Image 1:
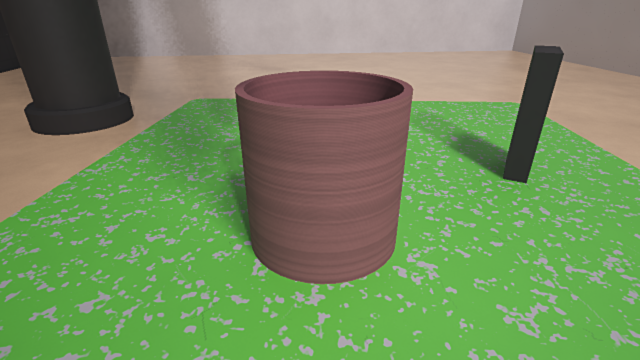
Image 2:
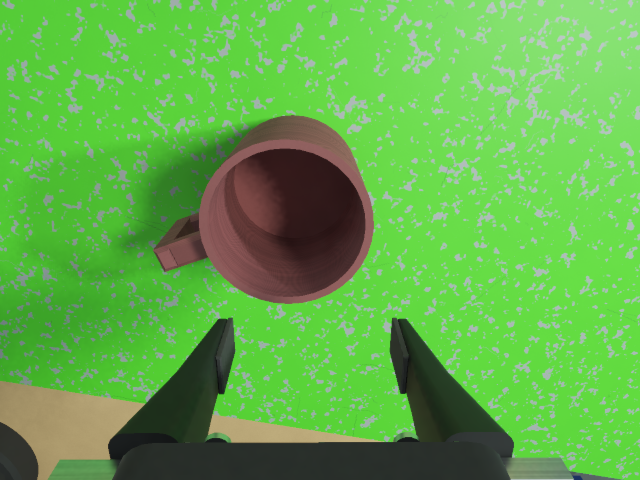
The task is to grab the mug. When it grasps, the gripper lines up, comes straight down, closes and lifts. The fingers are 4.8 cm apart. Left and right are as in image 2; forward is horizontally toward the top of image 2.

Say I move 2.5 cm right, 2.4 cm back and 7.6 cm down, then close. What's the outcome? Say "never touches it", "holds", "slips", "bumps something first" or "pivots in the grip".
bumps something first

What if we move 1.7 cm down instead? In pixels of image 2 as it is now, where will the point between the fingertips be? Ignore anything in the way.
[312, 306]

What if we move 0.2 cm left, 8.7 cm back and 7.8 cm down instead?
[310, 392]

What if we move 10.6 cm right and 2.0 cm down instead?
[617, 300]

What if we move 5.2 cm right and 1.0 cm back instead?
[477, 358]

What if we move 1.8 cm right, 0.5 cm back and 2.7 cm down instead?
[361, 304]

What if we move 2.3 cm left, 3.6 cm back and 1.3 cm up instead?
[239, 458]

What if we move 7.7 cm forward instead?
[310, 67]

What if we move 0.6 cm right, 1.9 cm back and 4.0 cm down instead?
[328, 318]
